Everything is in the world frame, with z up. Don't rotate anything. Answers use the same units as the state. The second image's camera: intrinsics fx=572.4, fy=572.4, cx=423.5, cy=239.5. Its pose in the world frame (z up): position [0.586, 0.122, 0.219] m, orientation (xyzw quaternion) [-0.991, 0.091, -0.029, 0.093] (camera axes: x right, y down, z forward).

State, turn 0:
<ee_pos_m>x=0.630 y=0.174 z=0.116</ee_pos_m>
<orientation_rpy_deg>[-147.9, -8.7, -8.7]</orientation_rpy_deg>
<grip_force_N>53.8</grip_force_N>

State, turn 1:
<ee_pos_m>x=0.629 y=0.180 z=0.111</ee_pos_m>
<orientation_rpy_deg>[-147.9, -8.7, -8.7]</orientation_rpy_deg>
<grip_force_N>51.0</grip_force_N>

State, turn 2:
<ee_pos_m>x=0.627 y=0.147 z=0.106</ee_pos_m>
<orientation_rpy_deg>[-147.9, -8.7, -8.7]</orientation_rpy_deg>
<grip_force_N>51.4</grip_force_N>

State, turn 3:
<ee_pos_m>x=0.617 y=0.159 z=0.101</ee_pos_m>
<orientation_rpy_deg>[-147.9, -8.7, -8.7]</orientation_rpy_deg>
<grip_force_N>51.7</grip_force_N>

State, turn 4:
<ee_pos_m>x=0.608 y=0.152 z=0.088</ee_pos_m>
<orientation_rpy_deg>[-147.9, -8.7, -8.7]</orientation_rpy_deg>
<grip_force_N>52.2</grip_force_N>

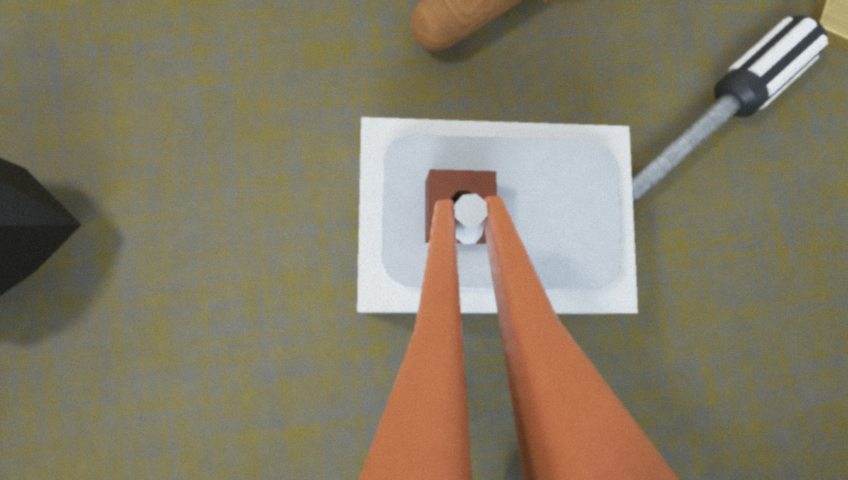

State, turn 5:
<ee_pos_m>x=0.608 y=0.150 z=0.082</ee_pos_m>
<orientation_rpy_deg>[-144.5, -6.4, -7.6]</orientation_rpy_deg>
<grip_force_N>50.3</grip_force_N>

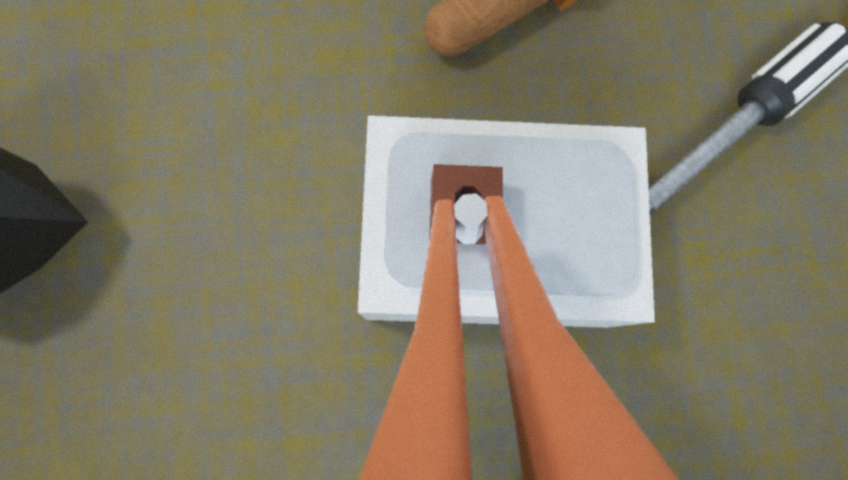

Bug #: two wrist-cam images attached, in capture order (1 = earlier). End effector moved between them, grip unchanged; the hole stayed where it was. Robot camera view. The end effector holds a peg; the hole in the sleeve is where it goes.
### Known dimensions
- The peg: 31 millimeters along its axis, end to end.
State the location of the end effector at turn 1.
x=0.629 y=0.180 z=0.111
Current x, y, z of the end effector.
x=0.608 y=0.150 z=0.082
